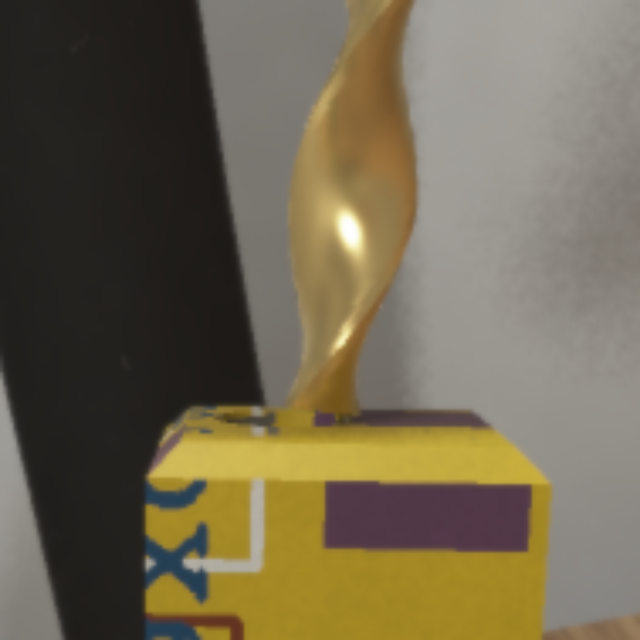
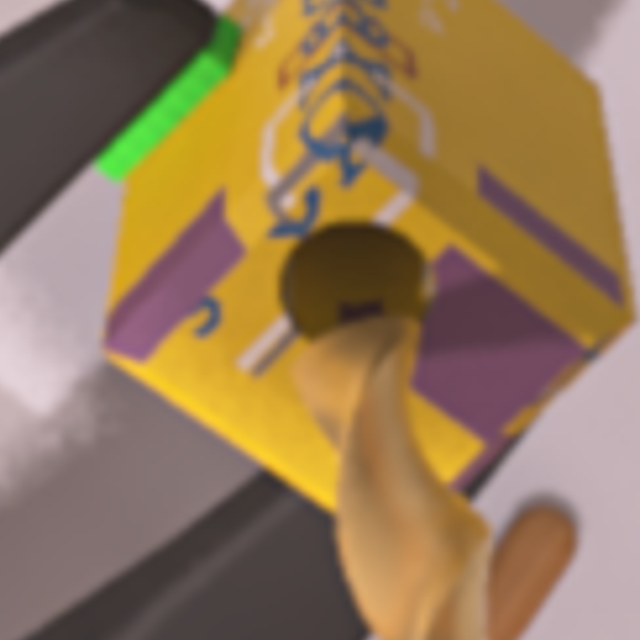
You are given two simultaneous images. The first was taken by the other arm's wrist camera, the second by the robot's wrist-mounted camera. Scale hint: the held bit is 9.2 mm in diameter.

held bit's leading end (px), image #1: (322, 411)
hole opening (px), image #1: (284, 418)
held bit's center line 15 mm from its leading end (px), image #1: (352, 202)
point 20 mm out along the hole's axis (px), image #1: (291, 140)
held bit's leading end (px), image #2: (356, 350)
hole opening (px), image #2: (356, 288)
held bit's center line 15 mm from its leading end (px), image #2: (396, 477)
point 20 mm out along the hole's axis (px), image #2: (356, 464)
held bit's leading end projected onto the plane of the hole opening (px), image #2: (356, 343)
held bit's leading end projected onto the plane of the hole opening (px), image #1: (322, 424)

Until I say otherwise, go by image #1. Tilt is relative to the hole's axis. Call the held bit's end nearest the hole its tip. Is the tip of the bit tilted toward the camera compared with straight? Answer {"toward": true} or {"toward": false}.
{"toward": true}

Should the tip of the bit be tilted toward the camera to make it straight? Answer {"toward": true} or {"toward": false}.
{"toward": false}

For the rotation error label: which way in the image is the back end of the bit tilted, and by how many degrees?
Right, 6°

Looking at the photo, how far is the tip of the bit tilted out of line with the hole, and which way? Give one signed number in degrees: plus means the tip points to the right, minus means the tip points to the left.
-6°

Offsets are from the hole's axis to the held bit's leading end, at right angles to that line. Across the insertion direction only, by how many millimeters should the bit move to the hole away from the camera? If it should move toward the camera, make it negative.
+3 mm

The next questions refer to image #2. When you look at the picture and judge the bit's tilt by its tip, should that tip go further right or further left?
The tip should go further right.
